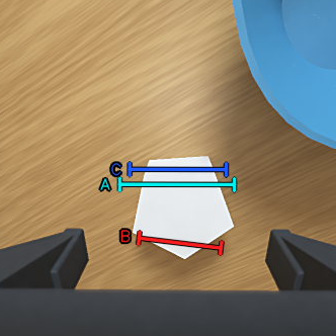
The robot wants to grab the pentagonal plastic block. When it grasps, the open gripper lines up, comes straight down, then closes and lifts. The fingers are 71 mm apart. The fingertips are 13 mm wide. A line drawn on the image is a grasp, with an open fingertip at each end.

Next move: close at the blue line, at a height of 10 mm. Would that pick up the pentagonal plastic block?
Yes
